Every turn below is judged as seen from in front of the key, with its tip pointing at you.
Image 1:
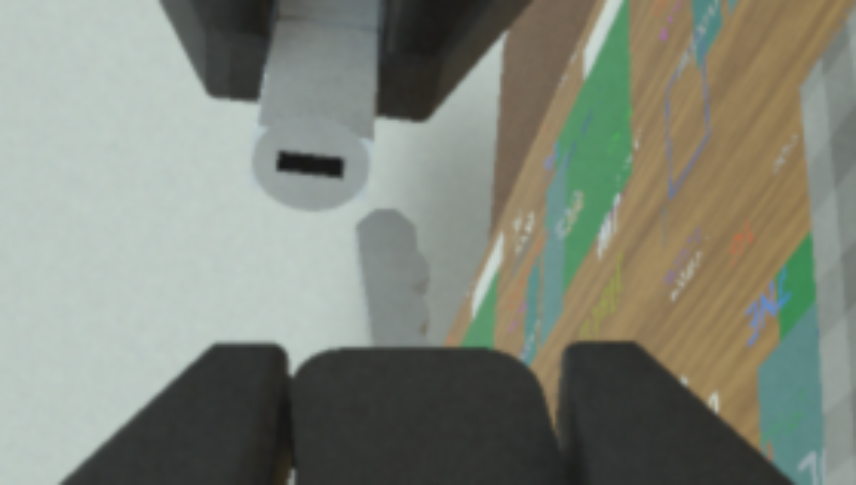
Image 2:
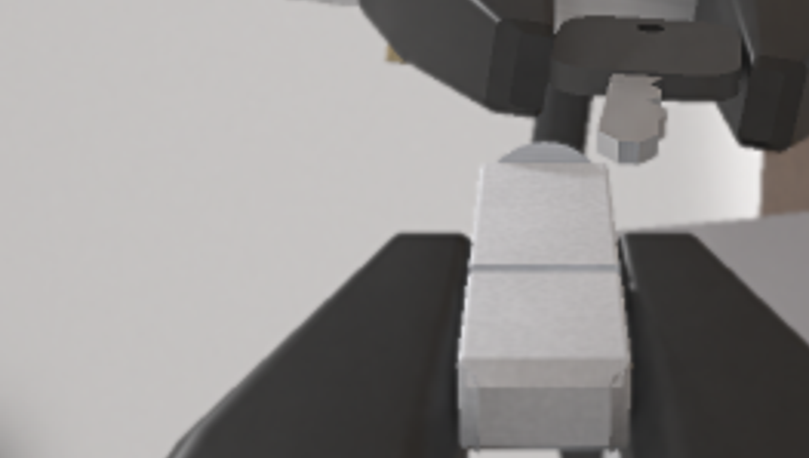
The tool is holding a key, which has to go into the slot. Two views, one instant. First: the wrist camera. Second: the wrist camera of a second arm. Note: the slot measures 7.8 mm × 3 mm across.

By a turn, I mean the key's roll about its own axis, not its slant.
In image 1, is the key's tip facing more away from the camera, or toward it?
Away
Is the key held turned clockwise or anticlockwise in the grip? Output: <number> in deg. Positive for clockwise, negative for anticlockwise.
-7
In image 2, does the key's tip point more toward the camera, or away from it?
Toward
